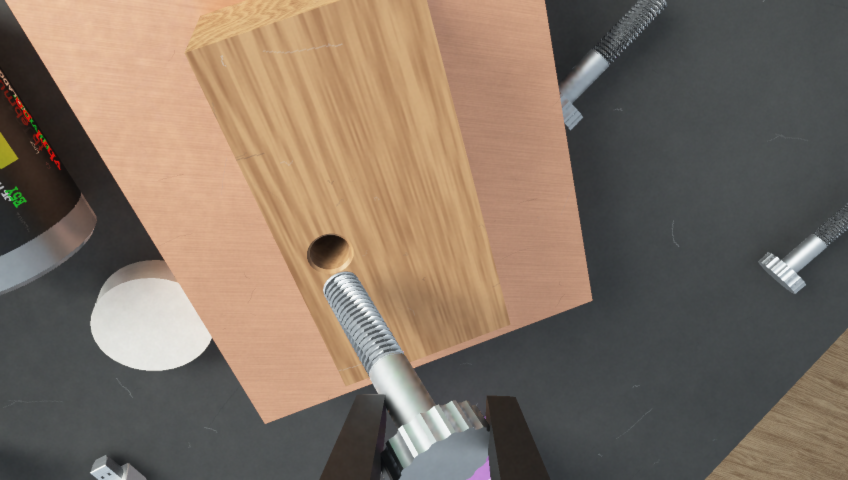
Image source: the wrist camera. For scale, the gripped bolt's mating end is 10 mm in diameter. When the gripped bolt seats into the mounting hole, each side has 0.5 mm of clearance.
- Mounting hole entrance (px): (330, 254)
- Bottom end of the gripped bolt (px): (340, 284)
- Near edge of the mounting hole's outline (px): (326, 236)
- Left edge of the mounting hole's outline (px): (310, 258)
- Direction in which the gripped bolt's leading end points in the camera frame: [-0.46, -0.60, 0.66]
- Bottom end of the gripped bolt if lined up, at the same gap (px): (334, 273)
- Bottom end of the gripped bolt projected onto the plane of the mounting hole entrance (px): (336, 265)
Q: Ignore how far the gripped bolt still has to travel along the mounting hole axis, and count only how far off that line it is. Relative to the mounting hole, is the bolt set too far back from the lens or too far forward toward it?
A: Too far back from the lens, 3.9 mm.
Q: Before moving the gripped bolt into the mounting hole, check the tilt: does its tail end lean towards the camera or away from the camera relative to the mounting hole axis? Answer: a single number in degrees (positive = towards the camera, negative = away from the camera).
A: -12.7
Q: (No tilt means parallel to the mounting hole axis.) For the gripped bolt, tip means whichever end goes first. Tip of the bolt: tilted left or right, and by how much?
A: Left by 13.6°
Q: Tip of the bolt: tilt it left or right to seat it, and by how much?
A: Right by 13.6°
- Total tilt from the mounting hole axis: 18.6 degrees
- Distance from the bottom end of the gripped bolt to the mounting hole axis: 4.0 mm
